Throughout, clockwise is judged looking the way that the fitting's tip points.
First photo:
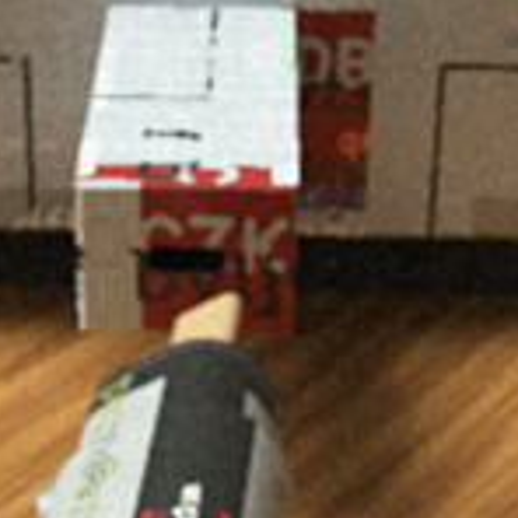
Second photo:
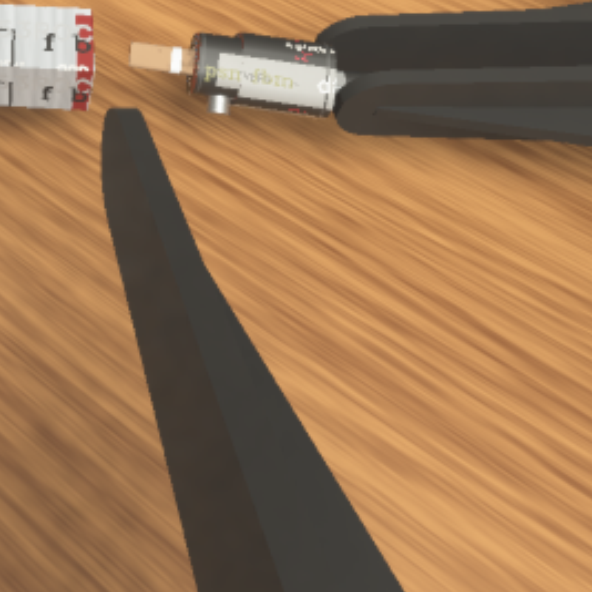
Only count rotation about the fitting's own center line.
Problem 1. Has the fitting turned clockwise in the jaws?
No
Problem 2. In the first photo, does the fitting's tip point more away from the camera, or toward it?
Away
